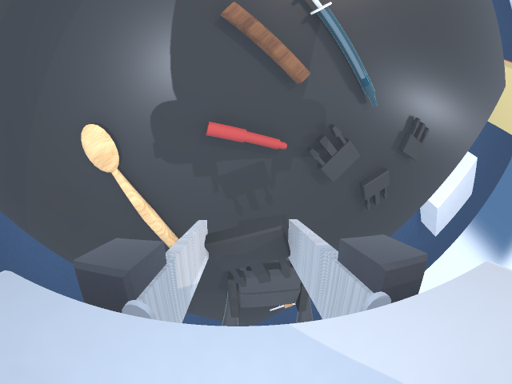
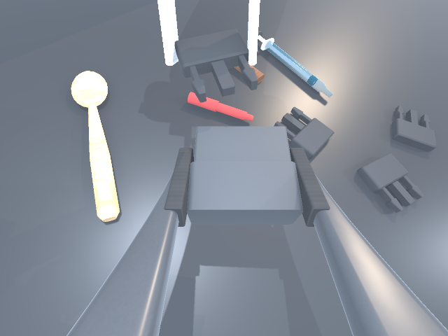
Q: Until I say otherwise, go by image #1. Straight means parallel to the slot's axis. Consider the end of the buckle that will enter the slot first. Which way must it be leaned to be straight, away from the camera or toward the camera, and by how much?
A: Toward the camera, 4°

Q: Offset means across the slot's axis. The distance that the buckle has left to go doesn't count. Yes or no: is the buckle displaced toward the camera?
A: Yes

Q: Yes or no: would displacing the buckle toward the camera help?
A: No

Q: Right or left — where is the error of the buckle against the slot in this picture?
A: Left

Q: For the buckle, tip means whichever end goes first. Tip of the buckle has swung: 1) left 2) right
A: 2

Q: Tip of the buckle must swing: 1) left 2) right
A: 1
